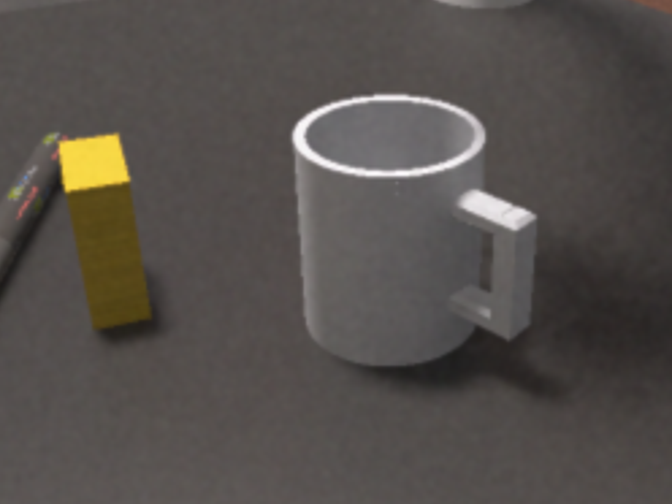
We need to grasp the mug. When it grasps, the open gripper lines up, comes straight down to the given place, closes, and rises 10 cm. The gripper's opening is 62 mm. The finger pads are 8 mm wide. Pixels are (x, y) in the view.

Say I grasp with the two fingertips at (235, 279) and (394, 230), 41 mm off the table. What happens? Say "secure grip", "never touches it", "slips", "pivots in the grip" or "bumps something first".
secure grip
